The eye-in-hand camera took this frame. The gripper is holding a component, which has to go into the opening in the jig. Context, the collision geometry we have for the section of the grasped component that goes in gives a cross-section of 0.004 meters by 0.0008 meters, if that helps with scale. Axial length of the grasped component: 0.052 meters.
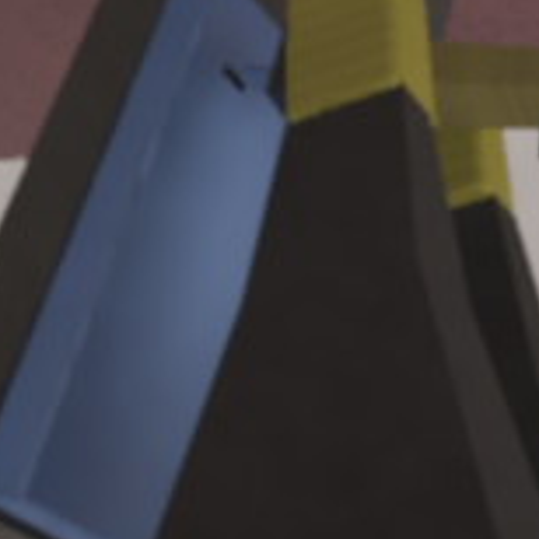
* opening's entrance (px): [234, 78]
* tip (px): [248, 77]
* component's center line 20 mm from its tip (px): [416, 84]
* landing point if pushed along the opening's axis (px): [234, 78]
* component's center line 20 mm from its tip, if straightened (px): [403, 67]

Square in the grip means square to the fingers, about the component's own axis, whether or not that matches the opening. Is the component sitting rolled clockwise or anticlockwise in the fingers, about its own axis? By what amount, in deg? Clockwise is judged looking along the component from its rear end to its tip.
Unclear from this view: probably between 25.0° clockwise and 14.0° anticlockwise. A closer look or another angle would help.

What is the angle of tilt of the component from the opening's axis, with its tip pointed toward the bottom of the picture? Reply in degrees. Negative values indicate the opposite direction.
-5.3

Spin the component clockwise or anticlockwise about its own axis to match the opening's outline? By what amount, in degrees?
Hard to tell from this view: somewhere between 25.0° clockwise and 14.0° anticlockwise. I'd look again from closer, or from another side.

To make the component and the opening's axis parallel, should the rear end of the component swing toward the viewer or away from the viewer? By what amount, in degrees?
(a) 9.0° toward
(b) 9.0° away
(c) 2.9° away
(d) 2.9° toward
a

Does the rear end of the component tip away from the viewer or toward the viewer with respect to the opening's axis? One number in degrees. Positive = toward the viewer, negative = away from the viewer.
-9.0

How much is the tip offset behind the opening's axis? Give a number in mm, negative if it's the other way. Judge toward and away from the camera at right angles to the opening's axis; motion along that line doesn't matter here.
0.0

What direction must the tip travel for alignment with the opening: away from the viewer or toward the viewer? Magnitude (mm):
0.0 mm

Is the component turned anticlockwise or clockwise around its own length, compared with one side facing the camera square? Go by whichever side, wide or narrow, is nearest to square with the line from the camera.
clockwise
